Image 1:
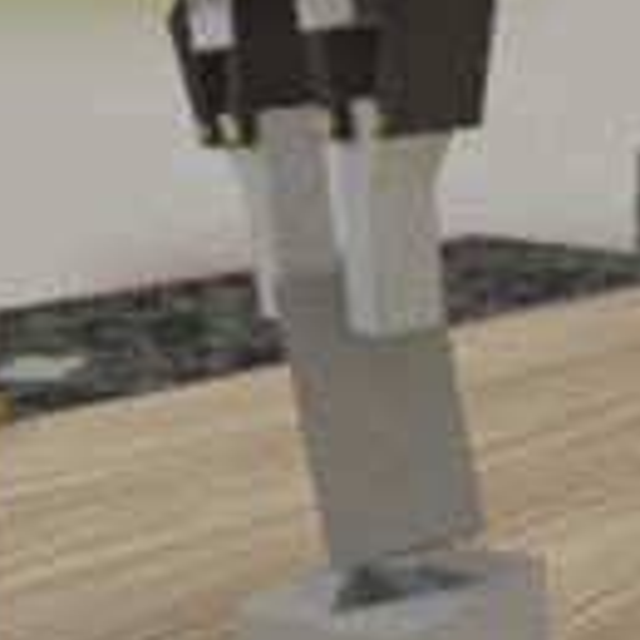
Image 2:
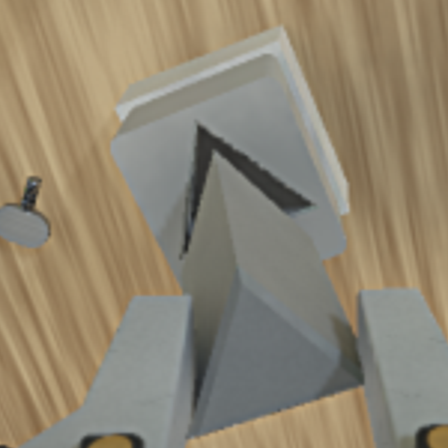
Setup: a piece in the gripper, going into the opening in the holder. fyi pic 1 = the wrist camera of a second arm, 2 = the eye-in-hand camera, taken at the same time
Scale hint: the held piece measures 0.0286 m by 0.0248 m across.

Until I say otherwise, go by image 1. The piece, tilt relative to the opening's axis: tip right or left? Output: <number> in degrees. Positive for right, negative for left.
+5

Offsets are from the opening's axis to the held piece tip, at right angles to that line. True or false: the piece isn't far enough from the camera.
False

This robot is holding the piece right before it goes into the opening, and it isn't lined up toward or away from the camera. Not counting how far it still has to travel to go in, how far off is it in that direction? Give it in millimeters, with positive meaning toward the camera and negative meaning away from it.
-2 mm

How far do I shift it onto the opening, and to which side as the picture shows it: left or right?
2 mm to the left

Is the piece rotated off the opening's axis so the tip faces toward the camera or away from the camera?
Toward

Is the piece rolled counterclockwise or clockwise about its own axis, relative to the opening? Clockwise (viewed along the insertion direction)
Clockwise

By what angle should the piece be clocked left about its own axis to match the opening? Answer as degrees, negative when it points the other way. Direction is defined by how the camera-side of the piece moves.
-8
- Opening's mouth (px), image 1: [393, 582]
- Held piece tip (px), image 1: [400, 549]
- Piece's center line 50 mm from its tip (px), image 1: [345, 271]
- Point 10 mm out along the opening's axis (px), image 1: [387, 528]
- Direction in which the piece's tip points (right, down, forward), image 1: [0.19, 0.98, 0.08]
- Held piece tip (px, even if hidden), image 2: [235, 219]
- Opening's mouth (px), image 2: [231, 197]
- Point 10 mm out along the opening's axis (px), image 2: [229, 217]
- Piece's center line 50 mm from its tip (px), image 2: [267, 363]
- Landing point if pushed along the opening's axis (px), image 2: [236, 208]
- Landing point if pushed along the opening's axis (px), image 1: [403, 577]

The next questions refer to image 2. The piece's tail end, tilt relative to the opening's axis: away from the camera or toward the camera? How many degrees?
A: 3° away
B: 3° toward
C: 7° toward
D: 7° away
B

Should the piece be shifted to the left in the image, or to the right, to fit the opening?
It should be shifted to the left.

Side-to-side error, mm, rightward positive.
1 mm
